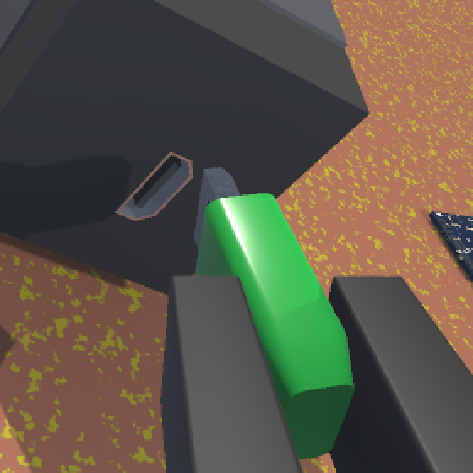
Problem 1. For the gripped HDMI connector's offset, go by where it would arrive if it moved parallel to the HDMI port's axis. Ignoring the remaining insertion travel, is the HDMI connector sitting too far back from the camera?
No.
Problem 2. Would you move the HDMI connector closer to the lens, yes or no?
No
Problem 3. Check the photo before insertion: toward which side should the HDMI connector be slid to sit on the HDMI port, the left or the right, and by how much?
The left, 8.1 mm
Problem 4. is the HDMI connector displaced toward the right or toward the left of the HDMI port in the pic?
toward the right
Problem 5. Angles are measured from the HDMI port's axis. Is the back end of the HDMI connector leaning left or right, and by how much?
Right, 10°
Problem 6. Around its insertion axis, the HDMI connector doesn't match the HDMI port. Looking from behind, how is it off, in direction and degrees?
Counter-clockwise by 30°
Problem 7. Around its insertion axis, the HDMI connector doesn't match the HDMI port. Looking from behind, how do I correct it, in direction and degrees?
Clockwise by 30°
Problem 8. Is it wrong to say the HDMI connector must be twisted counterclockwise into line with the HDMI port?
Yes
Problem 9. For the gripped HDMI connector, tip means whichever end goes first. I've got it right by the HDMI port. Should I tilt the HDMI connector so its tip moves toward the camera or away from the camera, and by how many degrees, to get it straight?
Tip toward the camera, 2°
